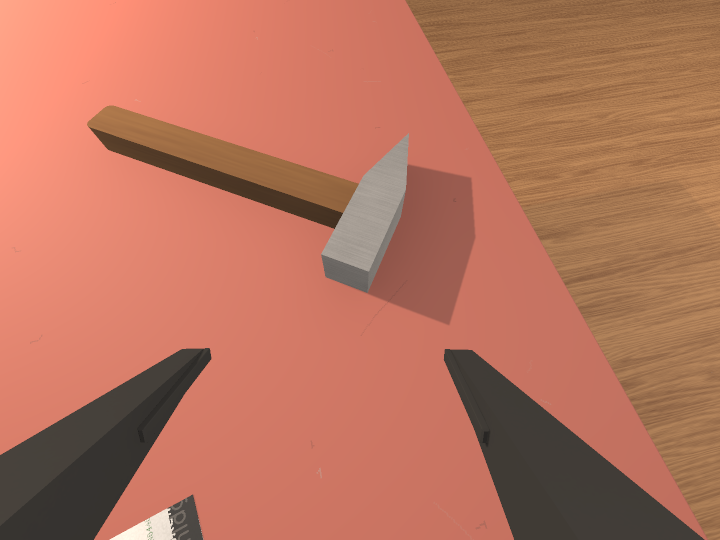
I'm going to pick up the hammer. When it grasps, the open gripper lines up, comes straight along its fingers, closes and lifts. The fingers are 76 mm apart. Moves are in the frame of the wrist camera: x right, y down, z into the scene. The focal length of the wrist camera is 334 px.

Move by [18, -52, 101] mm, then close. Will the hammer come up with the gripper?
Yes
